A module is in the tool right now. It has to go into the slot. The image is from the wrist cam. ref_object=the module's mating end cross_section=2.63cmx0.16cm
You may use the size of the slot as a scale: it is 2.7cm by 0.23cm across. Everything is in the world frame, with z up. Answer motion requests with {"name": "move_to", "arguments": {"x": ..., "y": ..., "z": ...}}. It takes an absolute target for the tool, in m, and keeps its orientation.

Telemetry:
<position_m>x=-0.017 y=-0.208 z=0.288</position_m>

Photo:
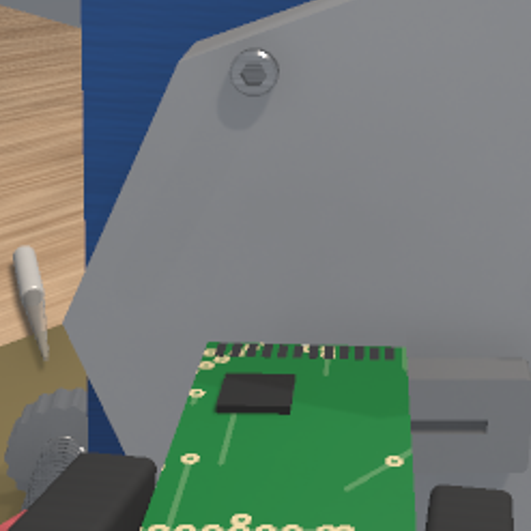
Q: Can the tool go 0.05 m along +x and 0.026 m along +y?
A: {"name": "move_to", "arguments": {"x": 0.033, "y": -0.182, "z": 0.288}}
